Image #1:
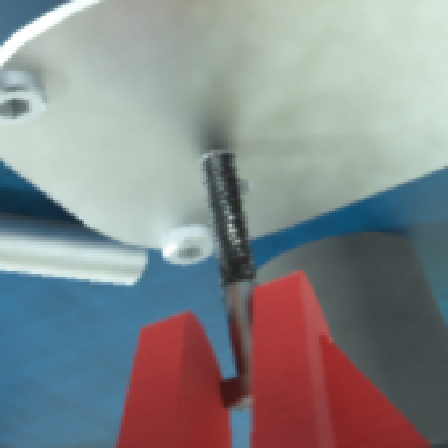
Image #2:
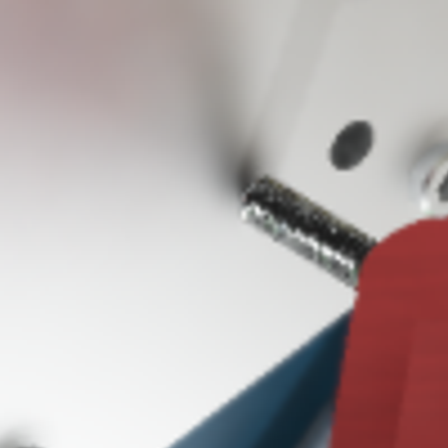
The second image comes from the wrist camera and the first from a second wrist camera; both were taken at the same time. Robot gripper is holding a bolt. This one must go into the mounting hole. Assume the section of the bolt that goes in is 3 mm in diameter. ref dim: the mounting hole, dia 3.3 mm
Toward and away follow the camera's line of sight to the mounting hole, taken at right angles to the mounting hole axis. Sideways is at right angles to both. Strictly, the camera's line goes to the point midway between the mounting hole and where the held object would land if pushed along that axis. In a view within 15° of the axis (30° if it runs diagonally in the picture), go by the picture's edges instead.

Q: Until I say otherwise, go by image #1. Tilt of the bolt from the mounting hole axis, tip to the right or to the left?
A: right
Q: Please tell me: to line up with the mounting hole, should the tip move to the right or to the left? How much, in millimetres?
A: right, 1 mm
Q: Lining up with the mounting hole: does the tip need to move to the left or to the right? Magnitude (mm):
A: right, 1 mm
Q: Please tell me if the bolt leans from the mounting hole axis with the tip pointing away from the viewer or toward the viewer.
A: toward
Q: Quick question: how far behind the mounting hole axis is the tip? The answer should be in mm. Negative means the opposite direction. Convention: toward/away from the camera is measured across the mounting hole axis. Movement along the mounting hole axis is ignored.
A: -7
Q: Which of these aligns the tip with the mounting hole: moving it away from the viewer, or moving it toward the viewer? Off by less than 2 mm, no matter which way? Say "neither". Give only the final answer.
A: away
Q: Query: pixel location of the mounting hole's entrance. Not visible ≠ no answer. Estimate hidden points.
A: [232, 189]
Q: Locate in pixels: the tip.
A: [217, 156]
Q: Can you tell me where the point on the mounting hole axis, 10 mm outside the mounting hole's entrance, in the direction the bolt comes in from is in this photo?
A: [259, 299]
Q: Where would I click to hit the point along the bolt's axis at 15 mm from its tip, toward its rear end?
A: [250, 344]
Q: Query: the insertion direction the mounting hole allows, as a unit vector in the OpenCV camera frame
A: [-0.21, -0.92, 0.34]
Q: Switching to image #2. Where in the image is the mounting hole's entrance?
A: [352, 145]
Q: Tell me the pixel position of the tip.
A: [257, 198]
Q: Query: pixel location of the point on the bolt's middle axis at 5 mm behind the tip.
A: [324, 239]
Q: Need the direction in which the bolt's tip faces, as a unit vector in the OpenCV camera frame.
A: [-0.78, -0.40, 0.47]
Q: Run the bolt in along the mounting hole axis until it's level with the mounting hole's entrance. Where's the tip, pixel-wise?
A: [252, 194]
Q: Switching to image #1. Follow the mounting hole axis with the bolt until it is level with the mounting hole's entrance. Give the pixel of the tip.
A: [215, 151]
